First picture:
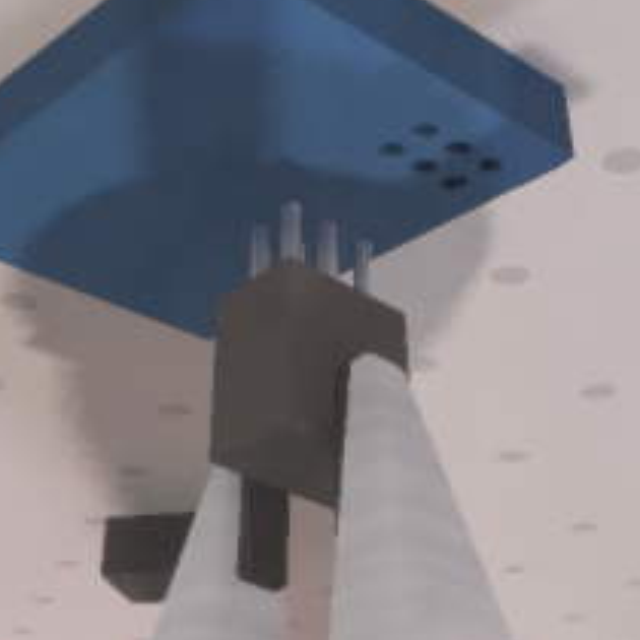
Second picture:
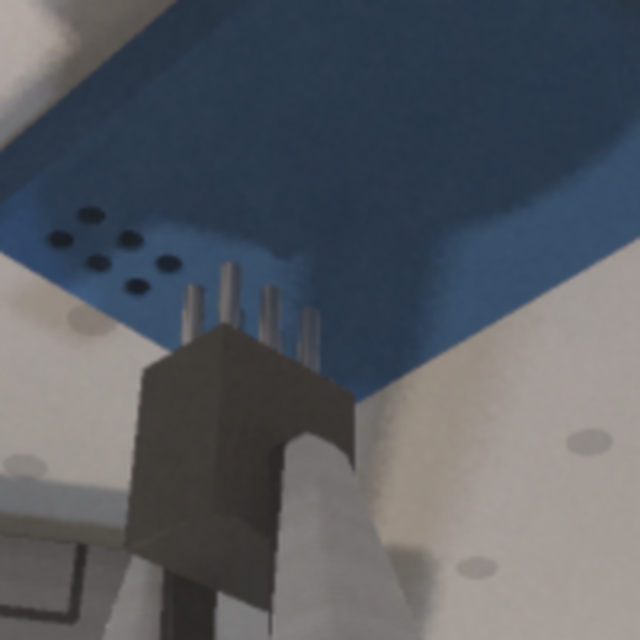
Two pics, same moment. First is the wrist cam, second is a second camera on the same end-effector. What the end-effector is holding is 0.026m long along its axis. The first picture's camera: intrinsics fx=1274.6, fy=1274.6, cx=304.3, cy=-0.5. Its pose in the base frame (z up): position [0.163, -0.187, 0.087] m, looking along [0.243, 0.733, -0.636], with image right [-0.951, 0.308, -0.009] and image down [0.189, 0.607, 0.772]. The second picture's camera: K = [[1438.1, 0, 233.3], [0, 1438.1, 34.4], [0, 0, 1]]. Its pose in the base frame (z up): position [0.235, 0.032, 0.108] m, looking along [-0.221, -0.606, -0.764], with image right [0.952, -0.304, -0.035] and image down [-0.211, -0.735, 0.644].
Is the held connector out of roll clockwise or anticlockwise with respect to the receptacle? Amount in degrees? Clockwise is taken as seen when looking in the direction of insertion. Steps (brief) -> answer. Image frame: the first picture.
Across its leading end, its midline runs from (271, 215) to (349, 256)
Matched to the receptacle, that would run from (271, 215) to (349, 256)
So it's rolled about 0°
Final answer: 0°
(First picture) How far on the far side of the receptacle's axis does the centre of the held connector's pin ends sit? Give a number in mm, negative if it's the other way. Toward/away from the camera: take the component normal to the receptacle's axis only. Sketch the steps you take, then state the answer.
The first picture: leading end at (311, 236), receptacle at (440, 159)
The second picture: leading end at (252, 301), receptacle at (114, 253)
Let g be the gap along the axis, d the offset away from the first picture's camera, and s the offset to the right in the first picture
s ≈ -14.4 mm
In the first picture it looks 7.5 mm out along the axis: 0.85 g + 0.53 d + 0.03 s = 7.5
In the second picture it looks 3.0 mm out along the axis: 0.76 g - 0.64 d + 0.13 s = 3.0
Solving: g = 8.1 mm, d = 2.0 mm
Final answer: 2.0
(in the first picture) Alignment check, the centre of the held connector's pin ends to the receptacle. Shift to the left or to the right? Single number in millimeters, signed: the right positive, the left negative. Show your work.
Leading end at (311, 236), receptacle at (440, 159)
Gap along the axis ≈ 8.1 mm
Pushed straight in, it lands at (311, 172)
Its miss has a component of 129.2 px to the left
Scale that way ≈ 8.99 px/mm
Offset = 129.2 / 8.99 = 14.4 mm
Final answer: 14.4
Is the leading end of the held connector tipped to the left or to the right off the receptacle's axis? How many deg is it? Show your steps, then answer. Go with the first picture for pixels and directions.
Leading end at (311, 236)
20 mm back along its center line: (312, 409)
If it were straight, that would be at (310, 417)
The difference has a component of 3.8 px to the right
At about 10.22 px/mm, that's 3.8 / 10.22 = 0.4 mm
Its rear end leans asin(0.4 / 20) = 1° that way, so its leading end points to the left
Final answer: 1° left
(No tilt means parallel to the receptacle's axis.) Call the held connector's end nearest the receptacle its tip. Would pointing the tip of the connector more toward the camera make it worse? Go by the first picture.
No
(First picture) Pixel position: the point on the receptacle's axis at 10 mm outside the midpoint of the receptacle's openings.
(446, 239)
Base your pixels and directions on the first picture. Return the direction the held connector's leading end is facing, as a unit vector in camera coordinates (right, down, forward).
[0.00, -0.71, 0.70]
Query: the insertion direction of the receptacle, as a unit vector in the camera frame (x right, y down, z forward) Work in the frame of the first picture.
[0.01, -0.77, 0.64]
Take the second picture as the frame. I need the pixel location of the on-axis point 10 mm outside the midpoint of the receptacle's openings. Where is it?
(104, 332)
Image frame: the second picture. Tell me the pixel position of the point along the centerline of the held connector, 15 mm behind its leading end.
(246, 444)
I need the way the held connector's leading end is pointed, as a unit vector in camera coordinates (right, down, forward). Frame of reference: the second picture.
[0.05, -0.71, 0.70]
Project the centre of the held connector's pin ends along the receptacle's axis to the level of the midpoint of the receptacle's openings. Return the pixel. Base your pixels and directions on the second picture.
(254, 238)
